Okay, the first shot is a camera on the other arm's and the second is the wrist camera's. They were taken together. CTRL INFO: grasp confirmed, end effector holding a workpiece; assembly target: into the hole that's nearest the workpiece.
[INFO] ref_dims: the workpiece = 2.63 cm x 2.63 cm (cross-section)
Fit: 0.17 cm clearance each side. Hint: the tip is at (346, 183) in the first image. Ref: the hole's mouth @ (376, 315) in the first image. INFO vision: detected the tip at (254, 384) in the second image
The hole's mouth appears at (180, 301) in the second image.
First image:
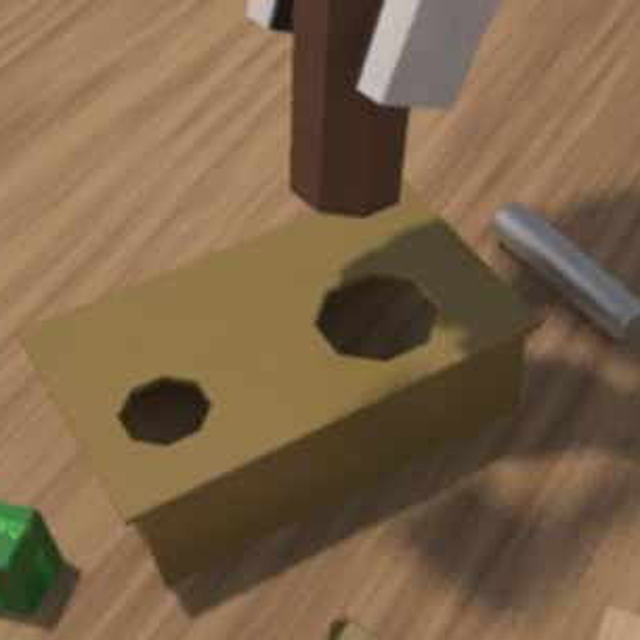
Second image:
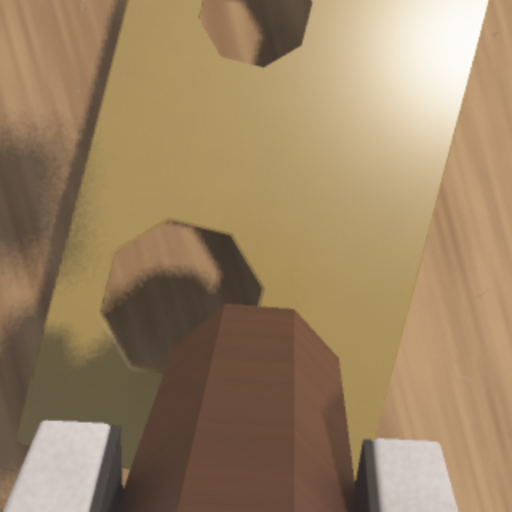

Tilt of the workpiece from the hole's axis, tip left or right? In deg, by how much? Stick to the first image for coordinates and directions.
Left, 7°

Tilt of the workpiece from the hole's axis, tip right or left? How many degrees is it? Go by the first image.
Left, 7°

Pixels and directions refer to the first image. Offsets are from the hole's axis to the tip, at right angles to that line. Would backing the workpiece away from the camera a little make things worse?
Yes

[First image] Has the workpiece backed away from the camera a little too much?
Yes

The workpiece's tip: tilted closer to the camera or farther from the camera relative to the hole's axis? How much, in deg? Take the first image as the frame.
Closer, 4°

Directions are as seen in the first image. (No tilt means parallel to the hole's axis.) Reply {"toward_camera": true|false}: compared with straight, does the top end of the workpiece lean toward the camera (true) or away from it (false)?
{"toward_camera": false}

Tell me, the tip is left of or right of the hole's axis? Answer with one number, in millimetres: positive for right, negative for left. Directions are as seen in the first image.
-5.3

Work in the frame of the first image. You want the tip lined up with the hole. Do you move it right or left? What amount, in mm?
Right, 5.3 mm

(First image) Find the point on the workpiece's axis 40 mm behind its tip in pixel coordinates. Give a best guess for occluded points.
(357, 22)

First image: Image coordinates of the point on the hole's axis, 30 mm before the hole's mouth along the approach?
(371, 222)

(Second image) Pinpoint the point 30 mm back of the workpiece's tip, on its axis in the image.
(241, 503)

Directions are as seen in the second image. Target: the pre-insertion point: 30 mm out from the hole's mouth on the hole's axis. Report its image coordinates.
(160, 347)

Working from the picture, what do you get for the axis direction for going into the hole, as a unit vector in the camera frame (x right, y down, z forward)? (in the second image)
[-0.04, -0.02, 1.00]

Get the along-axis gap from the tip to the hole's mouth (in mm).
29.6 mm

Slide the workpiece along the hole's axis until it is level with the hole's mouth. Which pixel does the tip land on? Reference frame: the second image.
(255, 332)

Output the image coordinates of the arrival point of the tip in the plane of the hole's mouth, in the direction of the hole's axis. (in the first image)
(353, 275)

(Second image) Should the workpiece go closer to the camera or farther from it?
Closer

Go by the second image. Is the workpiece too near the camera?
No
